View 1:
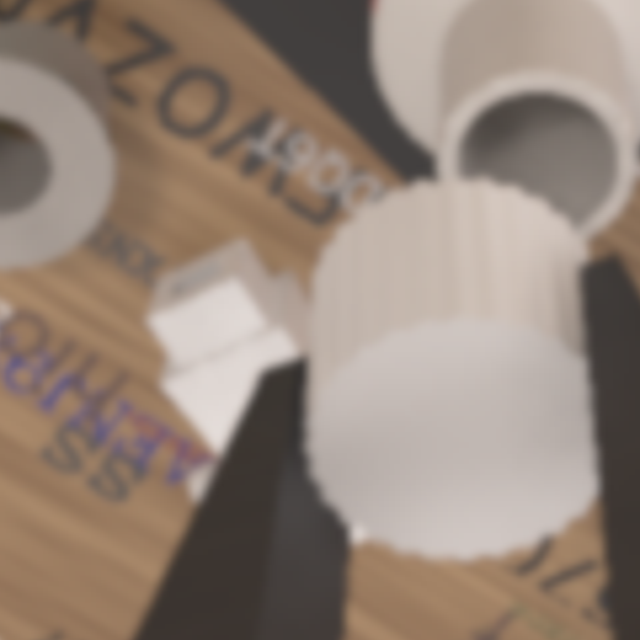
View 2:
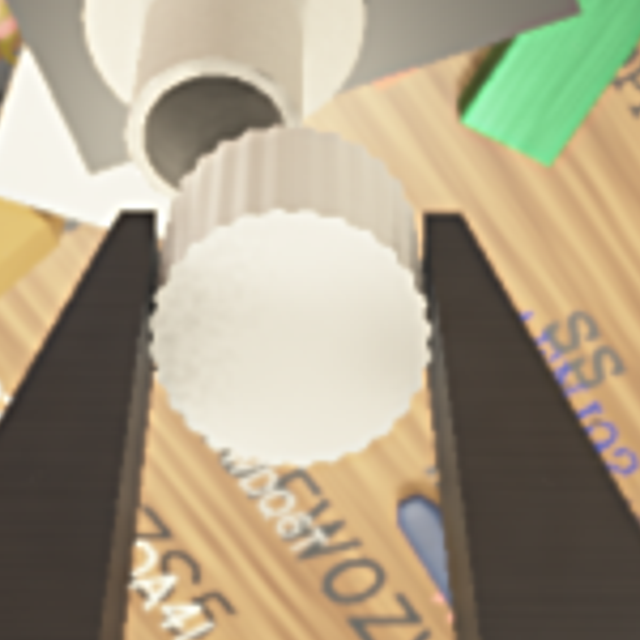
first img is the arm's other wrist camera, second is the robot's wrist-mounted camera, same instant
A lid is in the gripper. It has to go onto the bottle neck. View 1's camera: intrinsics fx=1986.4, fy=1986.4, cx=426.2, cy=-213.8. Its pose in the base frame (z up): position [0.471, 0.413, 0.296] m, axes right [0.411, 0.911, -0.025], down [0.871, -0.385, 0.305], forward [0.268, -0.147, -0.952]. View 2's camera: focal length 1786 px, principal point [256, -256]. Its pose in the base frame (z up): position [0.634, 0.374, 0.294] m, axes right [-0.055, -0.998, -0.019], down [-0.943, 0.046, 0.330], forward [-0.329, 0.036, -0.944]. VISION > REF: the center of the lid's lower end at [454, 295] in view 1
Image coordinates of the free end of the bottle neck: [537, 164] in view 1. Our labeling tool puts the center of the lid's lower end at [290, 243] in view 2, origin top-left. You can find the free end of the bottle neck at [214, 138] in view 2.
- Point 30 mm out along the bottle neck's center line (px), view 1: [549, 380]
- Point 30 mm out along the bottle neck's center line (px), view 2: [198, 349]
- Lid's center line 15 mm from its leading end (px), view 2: [290, 338]
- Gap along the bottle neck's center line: 16.0 mm
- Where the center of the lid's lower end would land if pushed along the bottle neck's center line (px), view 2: [290, 140]
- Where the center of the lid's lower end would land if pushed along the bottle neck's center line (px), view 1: [456, 189]
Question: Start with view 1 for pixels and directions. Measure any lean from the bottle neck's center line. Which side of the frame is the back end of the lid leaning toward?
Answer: Right
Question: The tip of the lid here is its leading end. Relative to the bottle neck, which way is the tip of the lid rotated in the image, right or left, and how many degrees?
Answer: Left, 3 degrees
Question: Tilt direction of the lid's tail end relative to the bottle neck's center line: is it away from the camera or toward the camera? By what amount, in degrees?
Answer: Away, 7°
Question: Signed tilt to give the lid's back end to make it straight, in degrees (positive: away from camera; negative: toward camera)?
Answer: -7°
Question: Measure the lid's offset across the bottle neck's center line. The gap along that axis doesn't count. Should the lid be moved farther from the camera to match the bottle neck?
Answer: No
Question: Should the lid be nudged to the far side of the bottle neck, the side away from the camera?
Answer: No
